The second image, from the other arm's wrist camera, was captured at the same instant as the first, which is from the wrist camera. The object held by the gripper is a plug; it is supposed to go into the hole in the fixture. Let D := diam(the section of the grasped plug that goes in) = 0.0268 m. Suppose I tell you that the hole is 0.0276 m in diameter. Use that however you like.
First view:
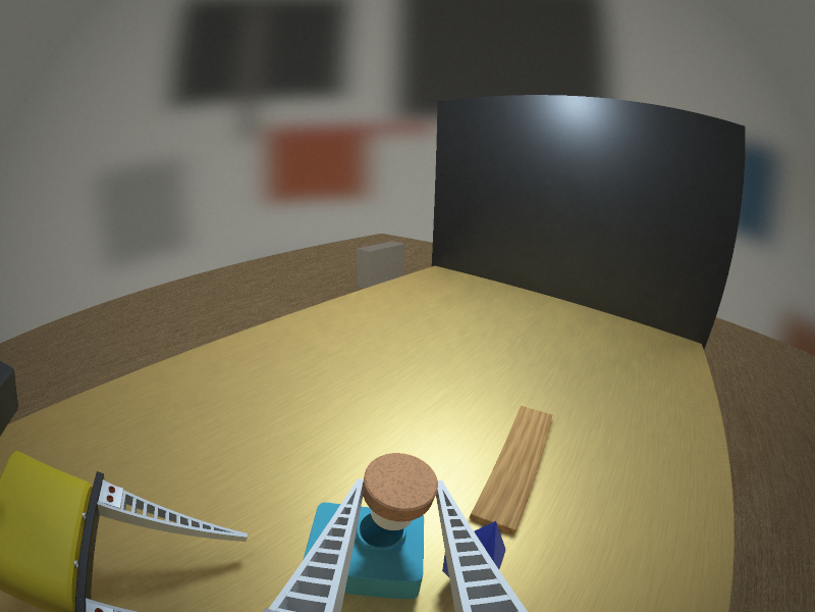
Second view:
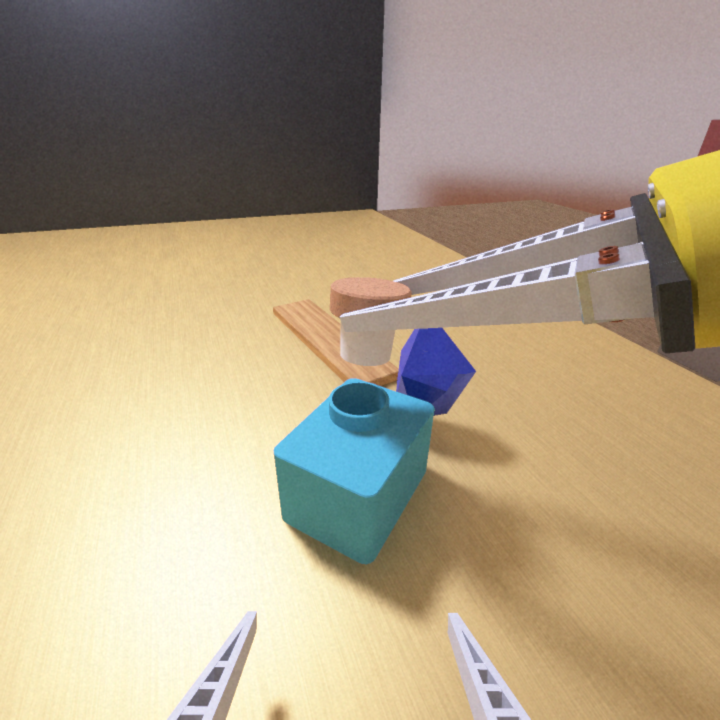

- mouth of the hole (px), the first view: [381, 528]
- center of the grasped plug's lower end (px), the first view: [392, 512]
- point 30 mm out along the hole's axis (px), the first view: [379, 505]
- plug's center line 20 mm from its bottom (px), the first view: [397, 494]
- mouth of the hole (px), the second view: [359, 398]
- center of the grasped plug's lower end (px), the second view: [365, 355]
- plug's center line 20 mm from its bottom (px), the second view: [368, 317]
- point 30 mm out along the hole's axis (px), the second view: [360, 346]
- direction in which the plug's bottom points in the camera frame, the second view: [-0.08, 0.92, 0.39]
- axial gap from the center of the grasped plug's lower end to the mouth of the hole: 21.5 mm
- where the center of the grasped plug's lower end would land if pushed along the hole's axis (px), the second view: [364, 390]
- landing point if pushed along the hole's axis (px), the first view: [392, 528]

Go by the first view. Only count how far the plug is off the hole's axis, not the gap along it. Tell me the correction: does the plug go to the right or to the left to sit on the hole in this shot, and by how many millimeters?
To the left, 6.9 millimeters

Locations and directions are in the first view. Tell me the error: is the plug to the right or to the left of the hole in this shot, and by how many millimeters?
To the right, 6.9 millimeters

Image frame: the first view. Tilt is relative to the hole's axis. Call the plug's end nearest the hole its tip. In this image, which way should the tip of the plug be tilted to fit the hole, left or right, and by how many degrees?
Right, 8 degrees

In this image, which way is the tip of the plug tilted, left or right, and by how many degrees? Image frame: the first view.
Left, 8 degrees

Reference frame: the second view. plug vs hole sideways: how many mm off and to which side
2.7 mm, right

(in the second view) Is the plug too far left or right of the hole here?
right

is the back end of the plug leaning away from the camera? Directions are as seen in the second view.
yes

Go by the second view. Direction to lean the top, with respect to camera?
Toward the camera.
